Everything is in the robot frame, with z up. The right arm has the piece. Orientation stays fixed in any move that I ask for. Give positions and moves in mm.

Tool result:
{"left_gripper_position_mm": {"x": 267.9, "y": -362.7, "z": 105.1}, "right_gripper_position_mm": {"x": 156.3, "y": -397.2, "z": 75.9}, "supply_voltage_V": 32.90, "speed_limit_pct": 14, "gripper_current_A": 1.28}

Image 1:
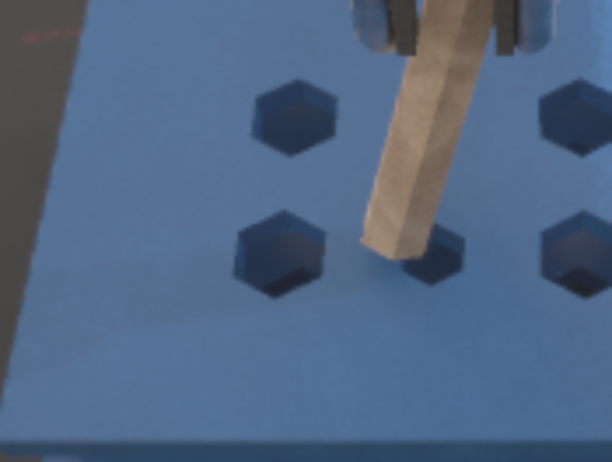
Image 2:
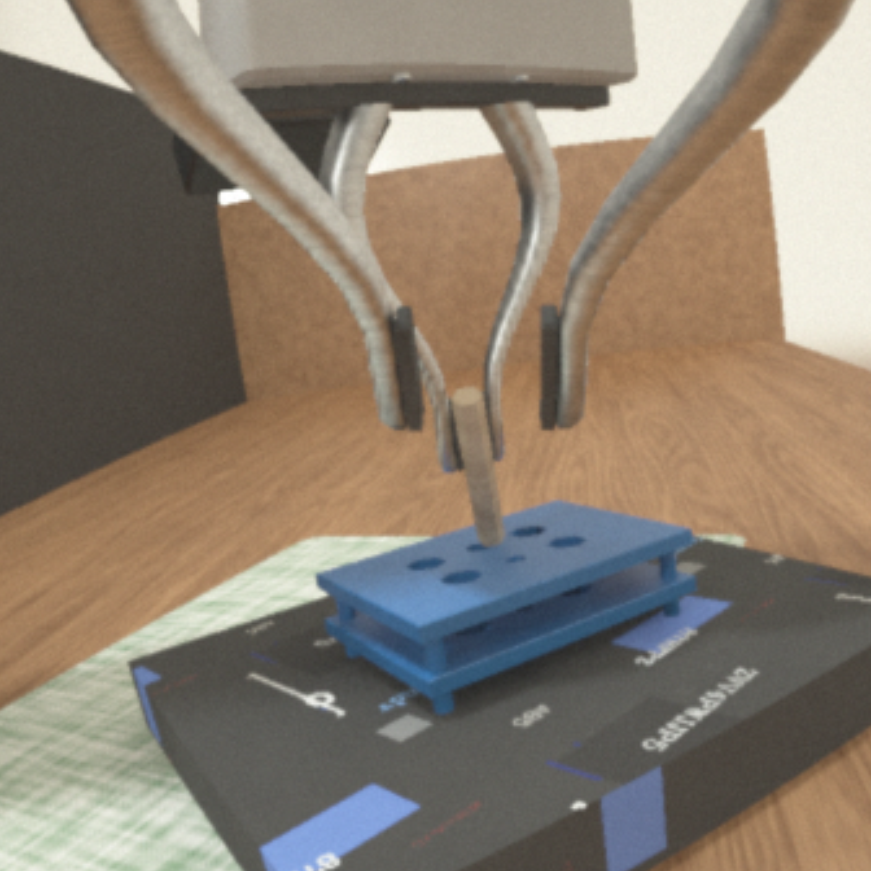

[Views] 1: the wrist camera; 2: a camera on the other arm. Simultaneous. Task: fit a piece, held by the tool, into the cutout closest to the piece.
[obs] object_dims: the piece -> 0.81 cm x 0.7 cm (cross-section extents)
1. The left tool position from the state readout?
{"x": 267.9, "y": -362.7, "z": 105.1}
